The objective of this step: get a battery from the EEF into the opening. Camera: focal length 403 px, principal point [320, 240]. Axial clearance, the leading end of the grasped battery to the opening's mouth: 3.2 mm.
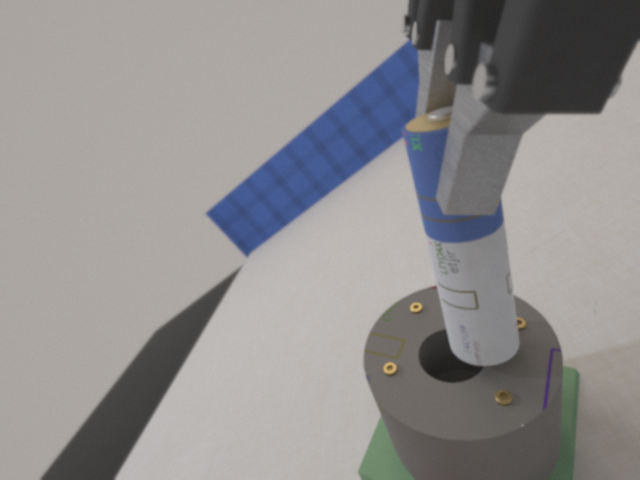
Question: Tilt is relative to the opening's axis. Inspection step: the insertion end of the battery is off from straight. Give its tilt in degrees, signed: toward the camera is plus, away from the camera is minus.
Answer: 7.3°
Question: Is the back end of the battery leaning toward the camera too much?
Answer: No
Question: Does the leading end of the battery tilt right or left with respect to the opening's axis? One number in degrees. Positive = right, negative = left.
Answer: +1.1
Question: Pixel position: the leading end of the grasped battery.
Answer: [483, 342]
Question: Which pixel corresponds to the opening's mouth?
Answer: [451, 354]
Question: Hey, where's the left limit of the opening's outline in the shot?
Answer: [418, 356]
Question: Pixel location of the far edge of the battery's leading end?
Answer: [478, 320]
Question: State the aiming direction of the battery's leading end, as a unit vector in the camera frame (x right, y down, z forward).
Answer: [0.30, 0.85, 0.43]
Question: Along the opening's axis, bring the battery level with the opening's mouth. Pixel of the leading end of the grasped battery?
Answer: [484, 349]
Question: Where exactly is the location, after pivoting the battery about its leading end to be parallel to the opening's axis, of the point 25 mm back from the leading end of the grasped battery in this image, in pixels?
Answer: [474, 277]
